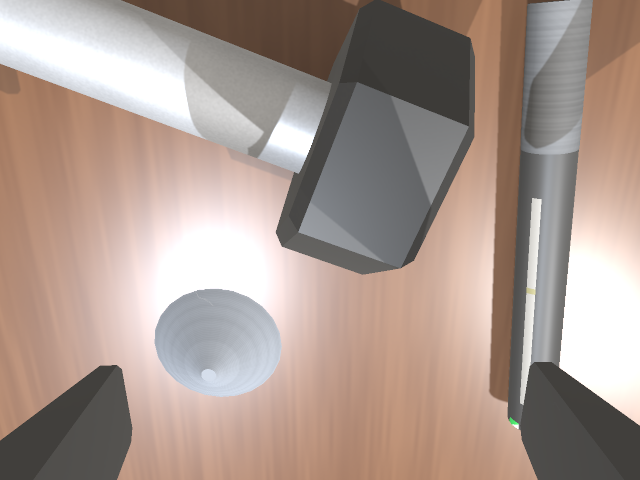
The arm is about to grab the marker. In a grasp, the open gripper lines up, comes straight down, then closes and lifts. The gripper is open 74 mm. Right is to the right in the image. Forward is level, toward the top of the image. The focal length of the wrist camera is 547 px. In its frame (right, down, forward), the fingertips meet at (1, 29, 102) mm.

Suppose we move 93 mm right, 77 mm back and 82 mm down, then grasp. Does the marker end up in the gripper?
No.

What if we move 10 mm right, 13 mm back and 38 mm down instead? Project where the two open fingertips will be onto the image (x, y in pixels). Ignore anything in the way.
(221, 346) and (505, 343)

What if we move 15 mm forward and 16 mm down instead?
(143, 288) and (508, 284)

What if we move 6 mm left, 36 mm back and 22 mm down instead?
(150, 460) and (448, 458)

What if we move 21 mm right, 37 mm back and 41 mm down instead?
(267, 412) and (532, 410)

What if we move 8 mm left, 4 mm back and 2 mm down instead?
(93, 412) and (478, 409)

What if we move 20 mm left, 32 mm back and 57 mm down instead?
(137, 362) and (379, 360)

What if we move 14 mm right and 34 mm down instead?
(230, 310) and (535, 307)
